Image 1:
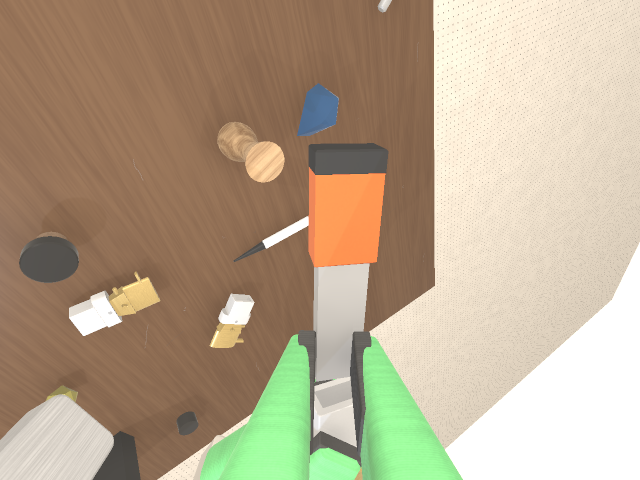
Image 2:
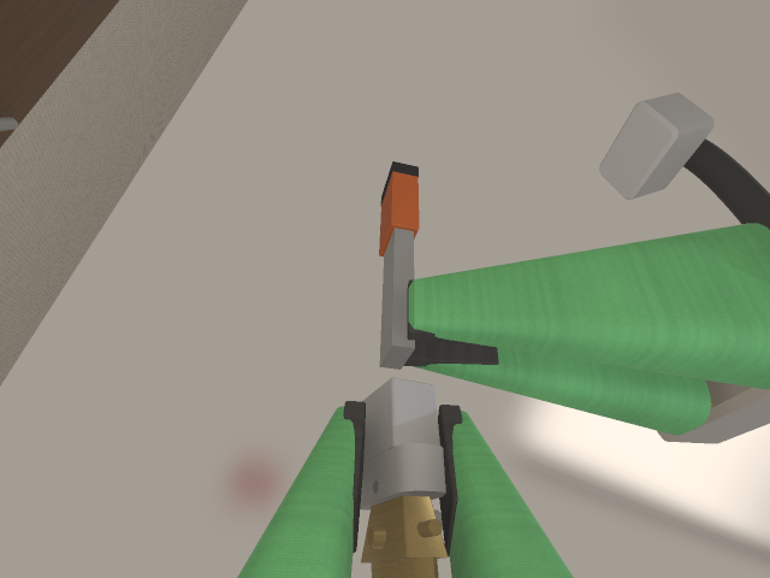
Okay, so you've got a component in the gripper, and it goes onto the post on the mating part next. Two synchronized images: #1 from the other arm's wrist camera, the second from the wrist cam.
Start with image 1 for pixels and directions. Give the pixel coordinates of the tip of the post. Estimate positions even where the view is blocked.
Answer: (335, 371)
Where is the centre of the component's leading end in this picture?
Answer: (339, 393)
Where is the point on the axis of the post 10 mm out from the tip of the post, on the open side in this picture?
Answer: (334, 390)
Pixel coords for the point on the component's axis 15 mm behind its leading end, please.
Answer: (337, 421)
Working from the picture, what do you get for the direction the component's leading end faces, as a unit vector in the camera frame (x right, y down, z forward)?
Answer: [0.02, -0.93, -0.36]
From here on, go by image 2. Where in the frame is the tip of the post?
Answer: (396, 358)
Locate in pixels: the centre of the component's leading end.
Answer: (395, 394)
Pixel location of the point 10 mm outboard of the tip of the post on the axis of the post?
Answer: (396, 387)
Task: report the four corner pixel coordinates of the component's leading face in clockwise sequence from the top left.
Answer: (357, 403), (391, 376), (435, 384), (397, 409)
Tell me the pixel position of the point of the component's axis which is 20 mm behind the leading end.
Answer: (397, 462)
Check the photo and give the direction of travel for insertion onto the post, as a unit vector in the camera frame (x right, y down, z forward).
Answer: [0.03, -0.82, 0.57]
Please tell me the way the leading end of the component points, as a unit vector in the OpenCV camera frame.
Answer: [-0.02, -0.82, 0.57]
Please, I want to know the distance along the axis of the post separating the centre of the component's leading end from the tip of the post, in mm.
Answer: 11.6
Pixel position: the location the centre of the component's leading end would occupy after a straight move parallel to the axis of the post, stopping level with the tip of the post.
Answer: (395, 360)
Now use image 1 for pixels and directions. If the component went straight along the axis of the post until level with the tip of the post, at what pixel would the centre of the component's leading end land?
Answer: (340, 370)
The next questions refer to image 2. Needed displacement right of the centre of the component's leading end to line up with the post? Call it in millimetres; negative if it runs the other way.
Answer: 0.3
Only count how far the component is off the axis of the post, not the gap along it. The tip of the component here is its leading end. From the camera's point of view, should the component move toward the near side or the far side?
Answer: Toward the near side.
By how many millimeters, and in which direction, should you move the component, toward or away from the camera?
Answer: 1.7 mm toward the camera
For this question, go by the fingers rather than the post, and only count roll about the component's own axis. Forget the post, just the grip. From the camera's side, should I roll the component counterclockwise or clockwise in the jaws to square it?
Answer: counterclockwise
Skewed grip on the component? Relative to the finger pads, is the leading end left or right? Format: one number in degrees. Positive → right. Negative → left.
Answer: -3
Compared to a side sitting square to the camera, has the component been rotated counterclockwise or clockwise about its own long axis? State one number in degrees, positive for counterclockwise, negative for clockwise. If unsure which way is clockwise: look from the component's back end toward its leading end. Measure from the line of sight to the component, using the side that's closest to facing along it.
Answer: -28
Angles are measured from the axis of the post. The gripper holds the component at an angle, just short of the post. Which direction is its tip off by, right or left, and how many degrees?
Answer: Left, 3 degrees
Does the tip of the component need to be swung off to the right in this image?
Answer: Yes.
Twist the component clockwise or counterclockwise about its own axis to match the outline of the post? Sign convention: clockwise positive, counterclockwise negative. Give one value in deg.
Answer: -13
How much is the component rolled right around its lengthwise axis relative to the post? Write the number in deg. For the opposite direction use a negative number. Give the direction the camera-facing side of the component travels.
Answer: 13
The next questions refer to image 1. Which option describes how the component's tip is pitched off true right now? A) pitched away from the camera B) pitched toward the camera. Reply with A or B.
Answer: A
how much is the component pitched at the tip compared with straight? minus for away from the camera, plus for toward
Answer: -3°
